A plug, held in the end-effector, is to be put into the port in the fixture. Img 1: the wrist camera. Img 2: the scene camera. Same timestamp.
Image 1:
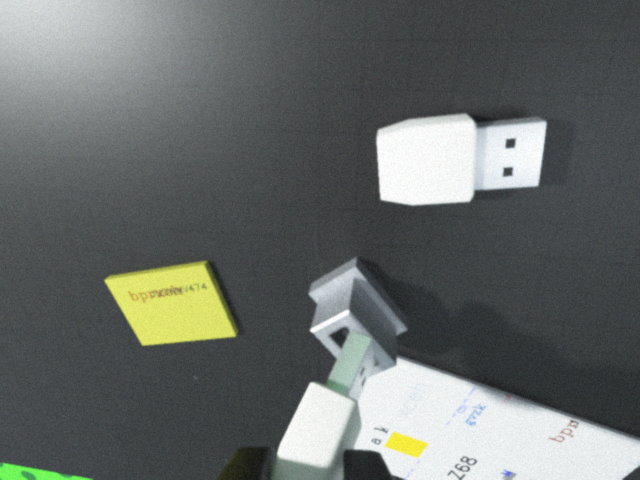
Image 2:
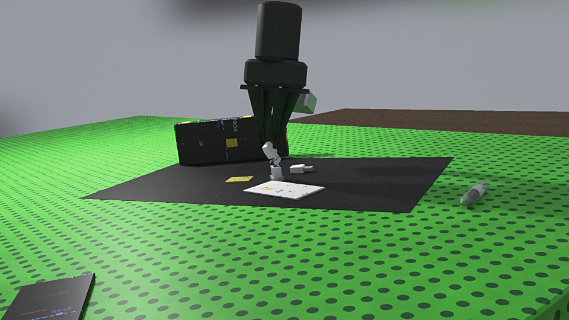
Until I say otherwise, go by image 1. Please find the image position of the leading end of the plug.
[363, 346]
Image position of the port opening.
[353, 349]
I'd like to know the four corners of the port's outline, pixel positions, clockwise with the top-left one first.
[328, 334], [345, 326], [379, 363], [361, 371]
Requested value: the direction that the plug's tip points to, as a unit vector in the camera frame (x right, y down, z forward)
[0.44, -0.72, 0.54]
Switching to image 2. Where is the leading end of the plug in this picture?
[278, 162]
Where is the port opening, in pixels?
[275, 166]
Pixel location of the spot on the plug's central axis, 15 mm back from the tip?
[272, 153]
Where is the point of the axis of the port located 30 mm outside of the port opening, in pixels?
[272, 143]
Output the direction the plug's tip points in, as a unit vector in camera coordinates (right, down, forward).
[0.54, 0.76, 0.36]
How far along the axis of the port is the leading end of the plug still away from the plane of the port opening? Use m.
0.0041 m
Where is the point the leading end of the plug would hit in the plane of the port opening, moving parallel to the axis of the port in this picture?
[278, 165]
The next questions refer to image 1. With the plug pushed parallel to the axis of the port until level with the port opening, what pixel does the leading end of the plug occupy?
[364, 333]
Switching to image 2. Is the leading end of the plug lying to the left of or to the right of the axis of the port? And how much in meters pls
0.0041 m right
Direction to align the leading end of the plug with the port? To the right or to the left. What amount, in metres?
0.0041 m left
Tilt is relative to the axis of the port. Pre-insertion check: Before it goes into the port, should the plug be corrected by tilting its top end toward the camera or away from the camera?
Its top end should be tilted 12° away from the camera.
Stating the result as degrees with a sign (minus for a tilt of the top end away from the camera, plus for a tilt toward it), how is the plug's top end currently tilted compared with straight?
+12°
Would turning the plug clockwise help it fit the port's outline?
No.
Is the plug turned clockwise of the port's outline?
Yes.
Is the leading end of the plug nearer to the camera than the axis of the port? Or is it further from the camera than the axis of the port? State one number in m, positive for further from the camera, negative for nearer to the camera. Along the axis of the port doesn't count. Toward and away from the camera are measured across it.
0.0032
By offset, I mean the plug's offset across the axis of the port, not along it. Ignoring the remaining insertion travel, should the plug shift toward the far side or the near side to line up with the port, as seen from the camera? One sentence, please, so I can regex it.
It should shift toward the near side.
